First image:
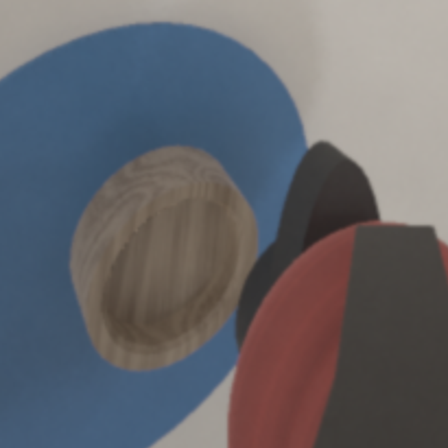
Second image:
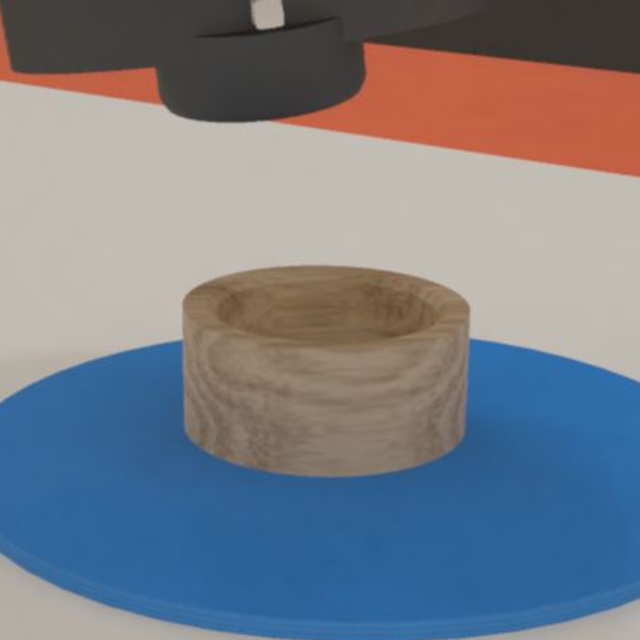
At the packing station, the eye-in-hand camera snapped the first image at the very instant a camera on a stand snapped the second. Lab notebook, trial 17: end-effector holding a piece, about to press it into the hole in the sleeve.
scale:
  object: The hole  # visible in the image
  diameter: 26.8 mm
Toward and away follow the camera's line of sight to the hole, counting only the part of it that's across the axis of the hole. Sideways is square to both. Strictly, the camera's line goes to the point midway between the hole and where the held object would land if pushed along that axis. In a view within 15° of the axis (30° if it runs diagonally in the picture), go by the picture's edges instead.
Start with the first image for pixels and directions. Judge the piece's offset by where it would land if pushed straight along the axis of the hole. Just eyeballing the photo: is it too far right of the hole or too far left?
It's too far right.
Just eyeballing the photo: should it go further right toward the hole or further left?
It should go further left.
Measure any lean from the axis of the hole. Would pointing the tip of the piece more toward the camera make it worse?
No
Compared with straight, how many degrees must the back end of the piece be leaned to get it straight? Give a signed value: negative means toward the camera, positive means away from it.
+8.4°
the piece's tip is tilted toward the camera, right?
no
